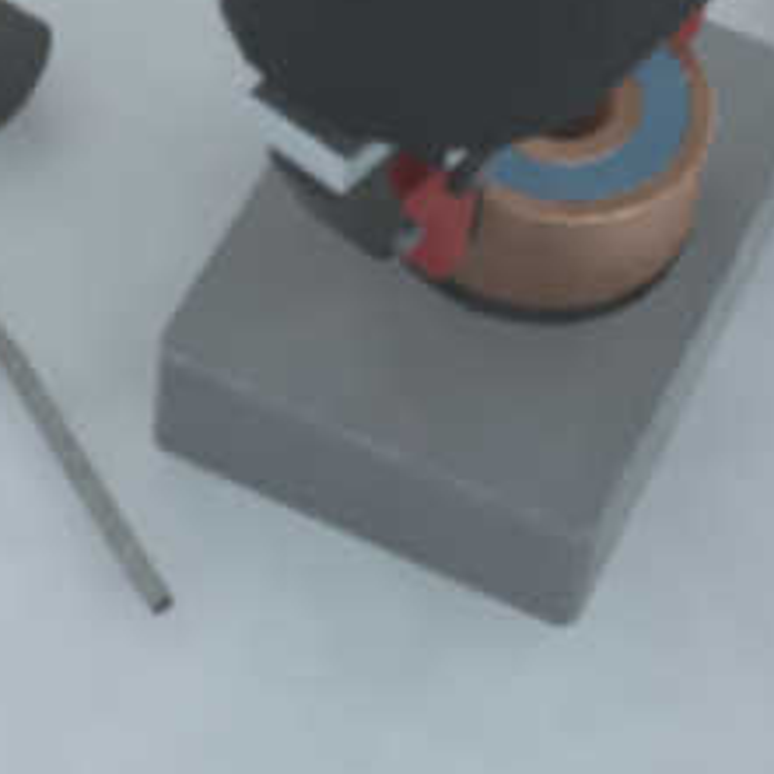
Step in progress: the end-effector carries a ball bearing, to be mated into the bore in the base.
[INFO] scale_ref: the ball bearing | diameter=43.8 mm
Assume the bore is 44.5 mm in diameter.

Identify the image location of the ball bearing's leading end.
(540, 183)

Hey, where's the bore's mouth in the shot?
(532, 195)

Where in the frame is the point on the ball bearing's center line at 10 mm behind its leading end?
(548, 139)

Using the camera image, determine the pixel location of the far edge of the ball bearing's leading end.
(561, 69)

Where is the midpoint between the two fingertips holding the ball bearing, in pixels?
(546, 135)

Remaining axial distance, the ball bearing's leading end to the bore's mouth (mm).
3.5 mm

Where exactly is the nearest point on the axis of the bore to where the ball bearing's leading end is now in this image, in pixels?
(535, 180)

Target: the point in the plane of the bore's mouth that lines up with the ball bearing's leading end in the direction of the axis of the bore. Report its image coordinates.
(537, 198)

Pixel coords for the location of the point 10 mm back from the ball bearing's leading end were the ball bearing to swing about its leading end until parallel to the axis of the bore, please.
(548, 139)

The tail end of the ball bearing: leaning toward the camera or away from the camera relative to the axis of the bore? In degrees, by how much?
0°

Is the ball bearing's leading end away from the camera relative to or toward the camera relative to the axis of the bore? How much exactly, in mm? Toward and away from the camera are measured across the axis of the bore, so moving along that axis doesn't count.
toward, 0.4 mm

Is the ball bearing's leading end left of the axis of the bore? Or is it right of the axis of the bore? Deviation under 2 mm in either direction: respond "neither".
neither
